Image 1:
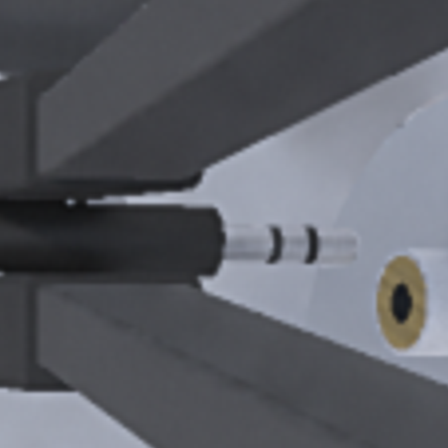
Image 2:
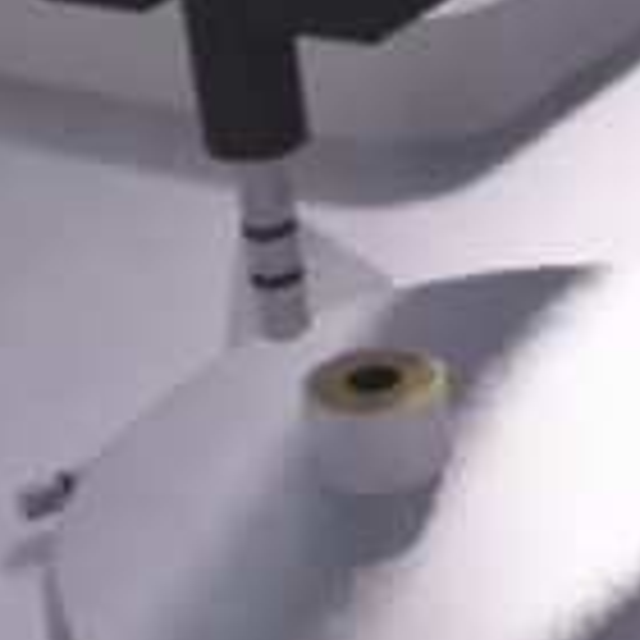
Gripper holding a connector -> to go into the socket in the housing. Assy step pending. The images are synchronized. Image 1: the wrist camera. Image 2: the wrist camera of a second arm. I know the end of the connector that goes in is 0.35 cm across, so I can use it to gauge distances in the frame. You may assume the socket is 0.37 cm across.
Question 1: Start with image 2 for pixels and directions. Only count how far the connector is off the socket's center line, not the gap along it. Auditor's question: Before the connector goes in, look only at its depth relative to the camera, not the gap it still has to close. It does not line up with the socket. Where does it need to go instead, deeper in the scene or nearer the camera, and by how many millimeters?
Nearer the camera, 1.2 mm

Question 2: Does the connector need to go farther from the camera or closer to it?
Closer to the camera, by 1.2 mm.

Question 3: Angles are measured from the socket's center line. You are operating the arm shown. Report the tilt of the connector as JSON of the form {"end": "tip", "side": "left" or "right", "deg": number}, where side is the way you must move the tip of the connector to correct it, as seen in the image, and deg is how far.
{"end": "tip", "side": "left", "deg": 2}

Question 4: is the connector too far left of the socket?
yes
